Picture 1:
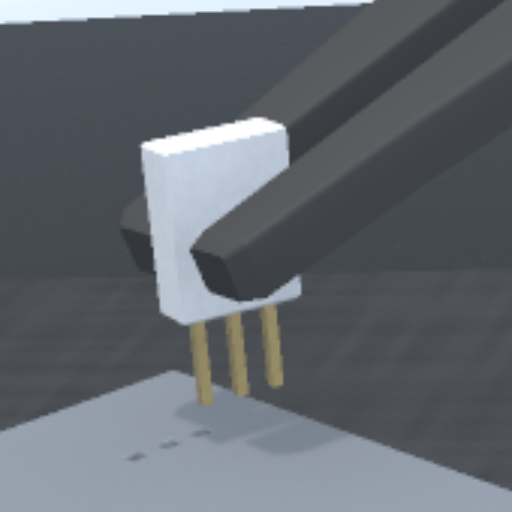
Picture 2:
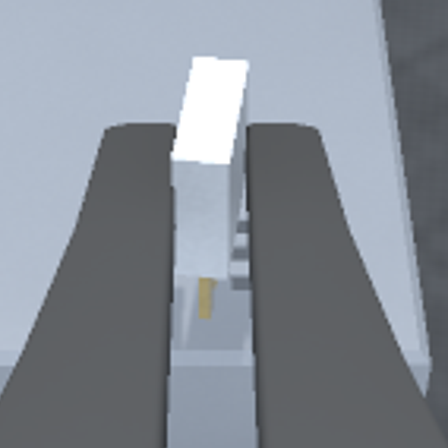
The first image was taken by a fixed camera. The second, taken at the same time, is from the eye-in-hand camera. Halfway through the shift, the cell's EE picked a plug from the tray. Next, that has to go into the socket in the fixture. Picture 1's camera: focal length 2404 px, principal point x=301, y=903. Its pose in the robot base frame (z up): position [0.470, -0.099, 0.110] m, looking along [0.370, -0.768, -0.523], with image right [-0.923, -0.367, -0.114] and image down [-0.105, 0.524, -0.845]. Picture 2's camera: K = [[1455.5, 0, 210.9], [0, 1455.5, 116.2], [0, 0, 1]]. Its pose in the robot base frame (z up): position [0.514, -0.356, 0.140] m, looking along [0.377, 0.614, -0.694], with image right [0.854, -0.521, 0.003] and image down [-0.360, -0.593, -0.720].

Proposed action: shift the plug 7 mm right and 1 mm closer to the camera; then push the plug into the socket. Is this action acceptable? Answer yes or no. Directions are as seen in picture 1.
No. That move goes the wrong way. Twist the plug 8.7° counterclockwise, as seen from its tail end. Move the plug 7 mm left and 1 mm closer to the camera. Then slide it straight in.
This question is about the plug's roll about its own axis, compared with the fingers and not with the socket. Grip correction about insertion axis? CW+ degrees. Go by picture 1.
-8.4°
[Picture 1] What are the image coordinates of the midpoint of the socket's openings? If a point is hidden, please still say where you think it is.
x=168, y=443
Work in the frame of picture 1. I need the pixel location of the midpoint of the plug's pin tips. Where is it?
x=240, y=393
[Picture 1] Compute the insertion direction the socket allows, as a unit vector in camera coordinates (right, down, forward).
[0.11, 0.84, 0.52]
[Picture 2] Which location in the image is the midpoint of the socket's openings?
x=240, y=252
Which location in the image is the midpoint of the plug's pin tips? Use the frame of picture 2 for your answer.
x=211, y=283
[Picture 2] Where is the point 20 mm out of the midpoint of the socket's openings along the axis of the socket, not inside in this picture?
x=244, y=99
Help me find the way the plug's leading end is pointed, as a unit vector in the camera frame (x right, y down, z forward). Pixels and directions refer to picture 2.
[0.00, 0.70, 0.71]
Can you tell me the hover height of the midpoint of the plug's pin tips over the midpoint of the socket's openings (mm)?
3 mm
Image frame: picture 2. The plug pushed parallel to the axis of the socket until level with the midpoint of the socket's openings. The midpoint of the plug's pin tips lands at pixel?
x=211, y=306
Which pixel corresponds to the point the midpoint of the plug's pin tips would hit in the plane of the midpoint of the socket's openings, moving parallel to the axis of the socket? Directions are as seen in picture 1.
x=245, y=428
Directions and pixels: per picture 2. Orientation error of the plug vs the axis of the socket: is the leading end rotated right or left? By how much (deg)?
Right, 0.1°
